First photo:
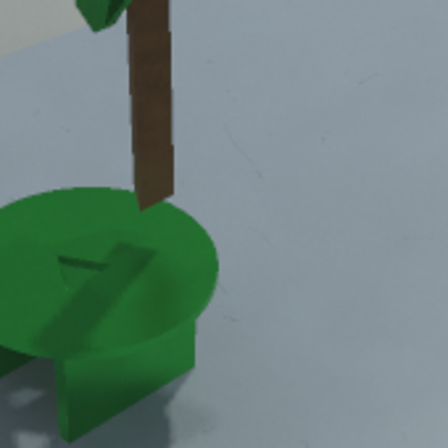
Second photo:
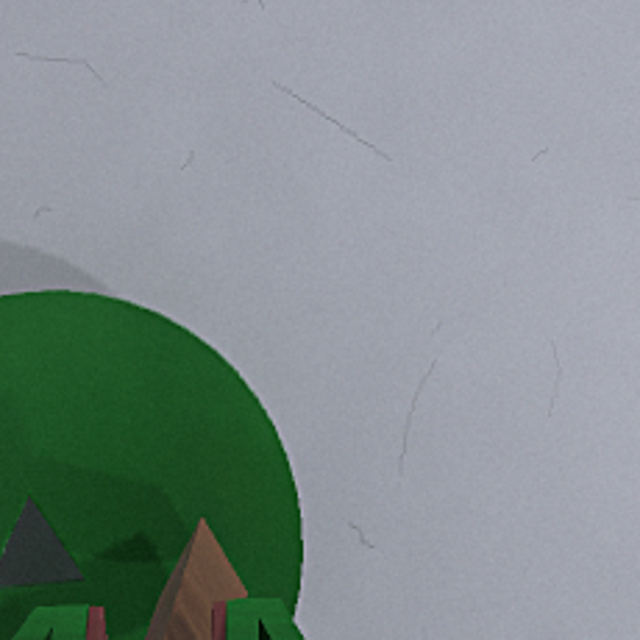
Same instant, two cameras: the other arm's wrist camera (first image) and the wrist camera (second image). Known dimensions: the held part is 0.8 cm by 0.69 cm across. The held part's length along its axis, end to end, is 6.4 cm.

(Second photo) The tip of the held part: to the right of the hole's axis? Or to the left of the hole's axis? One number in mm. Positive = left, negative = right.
-16.7
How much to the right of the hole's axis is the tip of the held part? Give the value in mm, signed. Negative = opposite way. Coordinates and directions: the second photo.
16.7
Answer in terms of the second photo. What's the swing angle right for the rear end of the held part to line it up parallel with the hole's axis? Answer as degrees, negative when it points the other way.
1.2
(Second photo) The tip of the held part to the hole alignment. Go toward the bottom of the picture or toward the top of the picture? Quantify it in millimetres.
0.8 mm down
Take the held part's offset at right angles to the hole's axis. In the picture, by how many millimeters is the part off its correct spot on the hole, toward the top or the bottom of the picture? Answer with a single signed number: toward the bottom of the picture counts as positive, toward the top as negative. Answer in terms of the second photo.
-0.8 mm
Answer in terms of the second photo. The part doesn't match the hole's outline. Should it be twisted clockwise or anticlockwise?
anticlockwise
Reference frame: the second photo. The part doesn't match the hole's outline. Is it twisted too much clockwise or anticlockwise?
clockwise
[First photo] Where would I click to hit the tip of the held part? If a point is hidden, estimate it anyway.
(149, 197)
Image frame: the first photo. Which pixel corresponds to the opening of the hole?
(78, 269)
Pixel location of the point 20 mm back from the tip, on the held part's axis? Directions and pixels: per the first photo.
(146, 103)
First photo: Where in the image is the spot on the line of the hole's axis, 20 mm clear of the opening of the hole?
(73, 178)
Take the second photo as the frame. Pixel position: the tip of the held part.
(203, 568)
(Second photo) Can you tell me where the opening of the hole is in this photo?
(32, 556)
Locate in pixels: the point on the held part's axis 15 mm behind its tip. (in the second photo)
(190, 613)
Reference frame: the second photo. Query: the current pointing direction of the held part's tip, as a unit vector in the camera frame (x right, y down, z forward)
[0.00, 0.12, 0.99]
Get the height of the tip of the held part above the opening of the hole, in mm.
8.0
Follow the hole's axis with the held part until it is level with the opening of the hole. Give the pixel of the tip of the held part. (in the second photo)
(207, 547)
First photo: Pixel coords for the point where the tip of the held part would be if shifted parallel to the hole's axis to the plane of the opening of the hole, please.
(150, 233)
